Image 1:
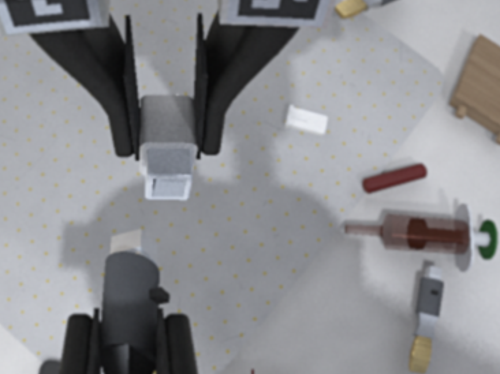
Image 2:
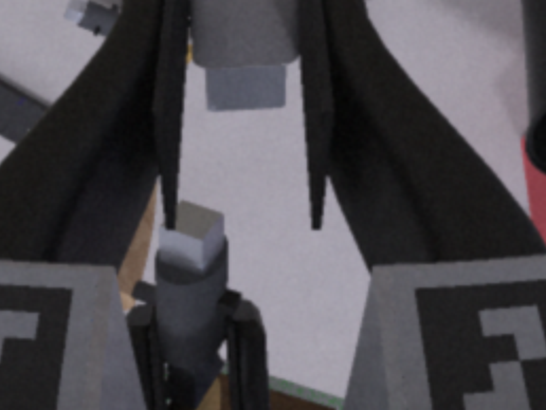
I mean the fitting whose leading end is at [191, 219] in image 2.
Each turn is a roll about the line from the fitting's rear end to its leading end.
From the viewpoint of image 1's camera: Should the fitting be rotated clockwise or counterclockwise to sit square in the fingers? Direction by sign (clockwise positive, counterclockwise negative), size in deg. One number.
29
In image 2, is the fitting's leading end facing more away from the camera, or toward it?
toward
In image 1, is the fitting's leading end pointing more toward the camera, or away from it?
away
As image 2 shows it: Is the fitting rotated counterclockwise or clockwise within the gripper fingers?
clockwise
